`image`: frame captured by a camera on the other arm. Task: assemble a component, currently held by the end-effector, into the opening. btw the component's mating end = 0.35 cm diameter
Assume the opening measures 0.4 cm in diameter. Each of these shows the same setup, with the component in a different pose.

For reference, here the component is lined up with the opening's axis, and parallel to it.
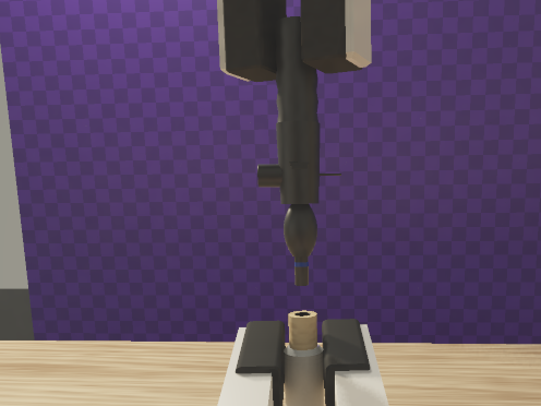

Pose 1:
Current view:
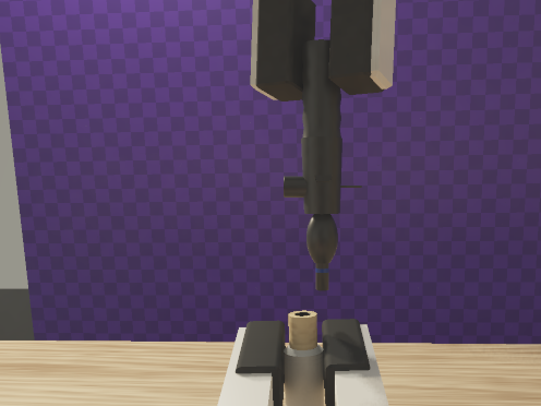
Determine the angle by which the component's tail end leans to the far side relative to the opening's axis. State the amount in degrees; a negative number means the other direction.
0
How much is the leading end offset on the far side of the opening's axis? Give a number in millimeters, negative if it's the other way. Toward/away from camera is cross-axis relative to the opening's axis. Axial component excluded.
7.3
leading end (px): (322, 289)
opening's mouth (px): (302, 314)
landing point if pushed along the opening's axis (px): (322, 307)
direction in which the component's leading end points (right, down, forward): [0.00, 0.99, 0.16]
